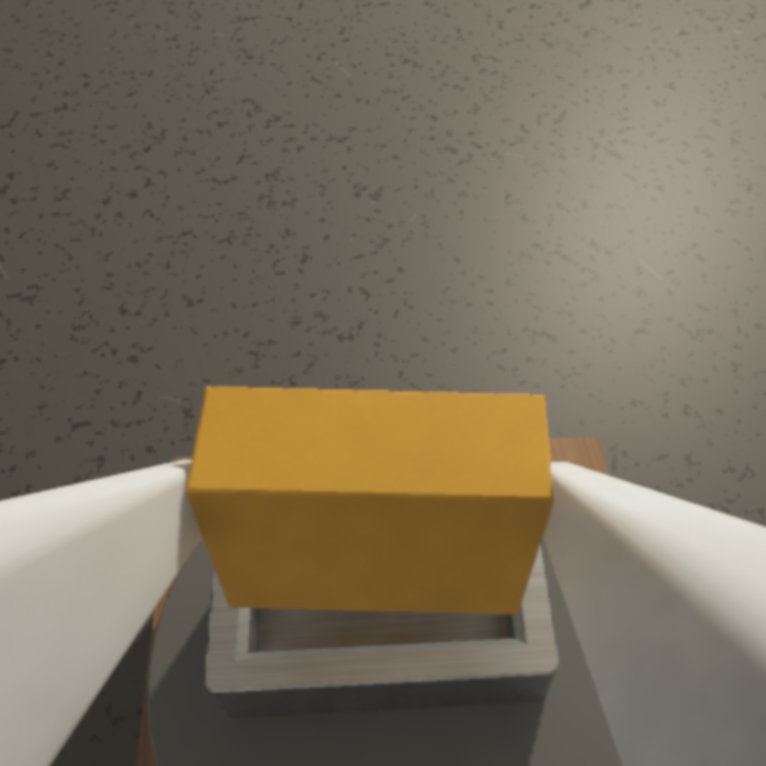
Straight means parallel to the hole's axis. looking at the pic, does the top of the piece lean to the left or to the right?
right
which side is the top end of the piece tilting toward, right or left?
right
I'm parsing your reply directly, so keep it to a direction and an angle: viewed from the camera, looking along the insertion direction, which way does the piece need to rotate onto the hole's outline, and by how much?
counterclockwise 3.8°
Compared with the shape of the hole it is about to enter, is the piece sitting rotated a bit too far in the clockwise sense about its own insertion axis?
Yes
